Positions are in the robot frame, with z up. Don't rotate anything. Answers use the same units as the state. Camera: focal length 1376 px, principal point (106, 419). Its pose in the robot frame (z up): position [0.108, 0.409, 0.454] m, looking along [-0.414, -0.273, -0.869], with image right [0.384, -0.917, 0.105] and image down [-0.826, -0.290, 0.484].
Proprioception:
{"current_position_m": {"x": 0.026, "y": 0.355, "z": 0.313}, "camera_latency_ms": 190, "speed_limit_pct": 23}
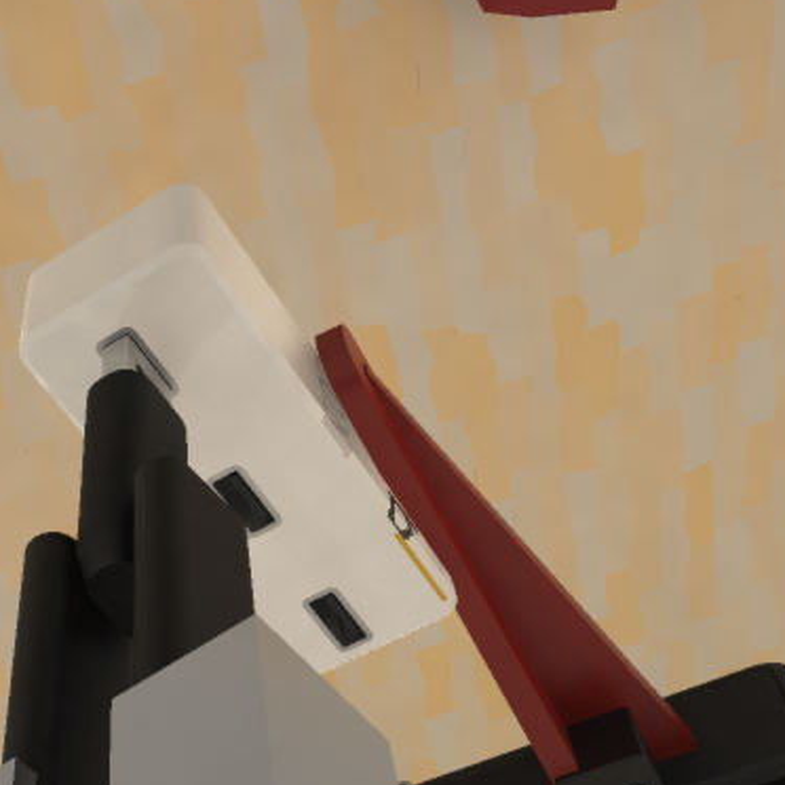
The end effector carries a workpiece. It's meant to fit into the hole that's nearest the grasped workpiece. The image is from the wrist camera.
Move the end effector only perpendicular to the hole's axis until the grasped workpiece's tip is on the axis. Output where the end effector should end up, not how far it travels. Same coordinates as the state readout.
{"x": 0.026, "y": 0.355, "z": 0.313}

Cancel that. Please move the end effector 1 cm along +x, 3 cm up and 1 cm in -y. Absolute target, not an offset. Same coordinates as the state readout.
{"x": 0.036, "y": 0.345, "z": 0.343}
